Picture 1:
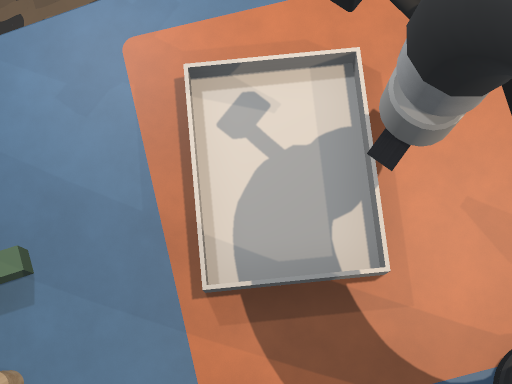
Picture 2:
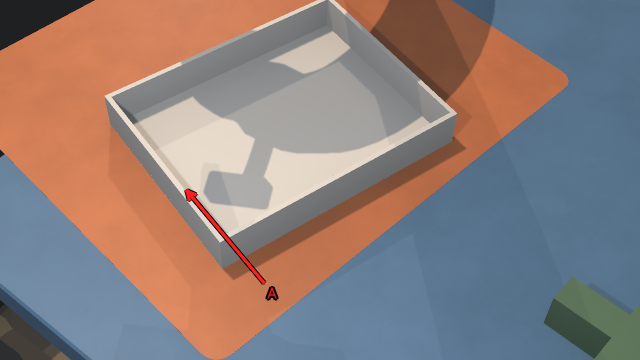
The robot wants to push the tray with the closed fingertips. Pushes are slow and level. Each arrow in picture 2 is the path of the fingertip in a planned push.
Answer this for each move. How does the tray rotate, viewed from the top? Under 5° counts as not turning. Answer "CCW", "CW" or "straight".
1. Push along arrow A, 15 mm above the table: CW
